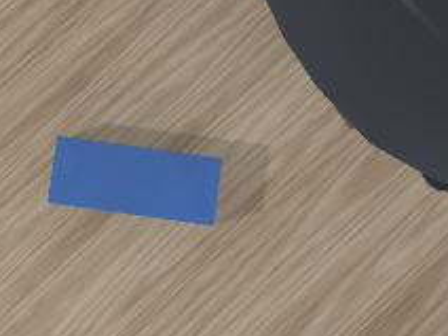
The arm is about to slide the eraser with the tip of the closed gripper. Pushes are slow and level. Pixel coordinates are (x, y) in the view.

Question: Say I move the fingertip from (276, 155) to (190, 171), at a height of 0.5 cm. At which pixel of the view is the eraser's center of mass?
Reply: (135, 181)

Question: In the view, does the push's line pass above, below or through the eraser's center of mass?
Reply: Through it

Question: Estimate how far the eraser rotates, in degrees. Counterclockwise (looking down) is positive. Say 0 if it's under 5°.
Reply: 0
